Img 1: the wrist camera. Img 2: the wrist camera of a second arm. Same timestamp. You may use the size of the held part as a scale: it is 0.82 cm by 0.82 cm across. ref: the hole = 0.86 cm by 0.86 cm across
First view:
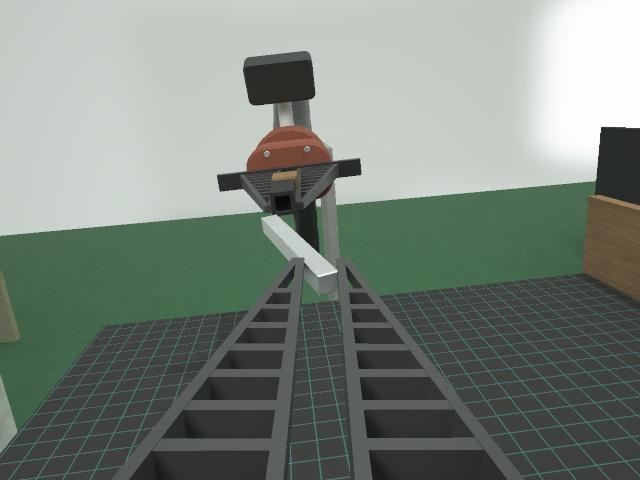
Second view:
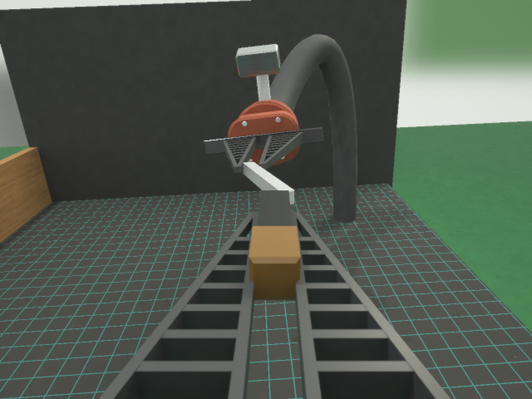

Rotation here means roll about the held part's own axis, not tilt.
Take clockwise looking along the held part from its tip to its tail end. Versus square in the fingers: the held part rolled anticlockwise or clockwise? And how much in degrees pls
7° clockwise

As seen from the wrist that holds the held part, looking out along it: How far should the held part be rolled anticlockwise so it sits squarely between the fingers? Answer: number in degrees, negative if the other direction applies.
-7
